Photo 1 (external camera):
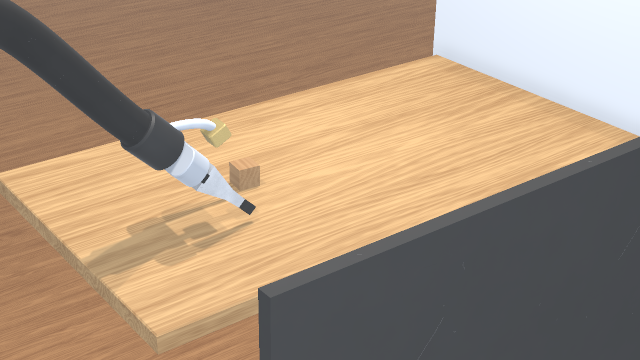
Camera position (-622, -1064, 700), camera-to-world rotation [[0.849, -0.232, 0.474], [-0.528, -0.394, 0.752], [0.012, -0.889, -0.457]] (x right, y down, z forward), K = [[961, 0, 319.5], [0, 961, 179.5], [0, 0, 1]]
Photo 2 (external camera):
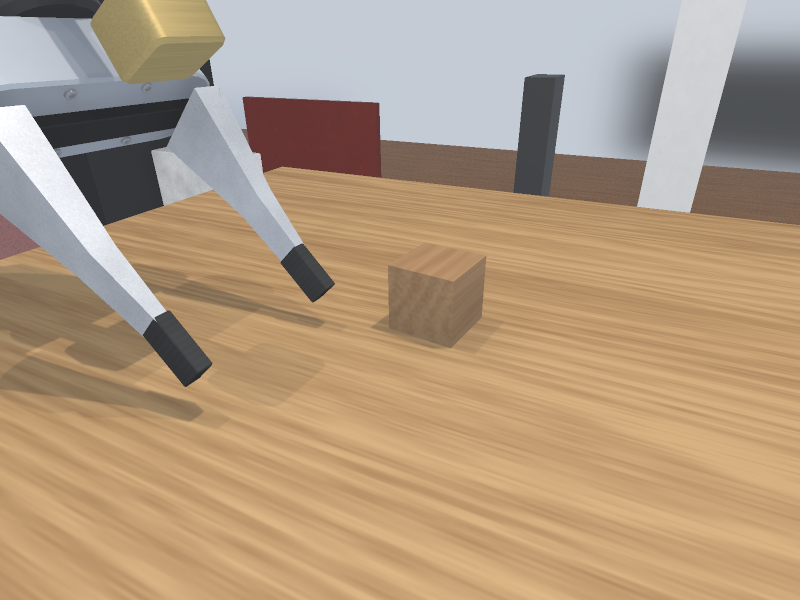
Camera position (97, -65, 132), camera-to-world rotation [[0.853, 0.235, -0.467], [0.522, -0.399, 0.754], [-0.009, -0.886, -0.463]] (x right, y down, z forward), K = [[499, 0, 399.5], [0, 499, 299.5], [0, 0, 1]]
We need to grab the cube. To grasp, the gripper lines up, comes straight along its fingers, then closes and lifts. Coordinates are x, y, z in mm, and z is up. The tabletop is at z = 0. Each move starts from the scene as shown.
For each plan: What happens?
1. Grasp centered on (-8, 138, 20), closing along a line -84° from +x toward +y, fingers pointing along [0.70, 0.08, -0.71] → It's held firmly, and lifts cleanly.
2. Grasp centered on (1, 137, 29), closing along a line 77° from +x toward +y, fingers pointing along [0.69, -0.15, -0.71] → It's held firmly, and lifts cleanly.
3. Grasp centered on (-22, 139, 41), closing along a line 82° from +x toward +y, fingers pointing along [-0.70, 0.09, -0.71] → The fingers miss it, and close on air.
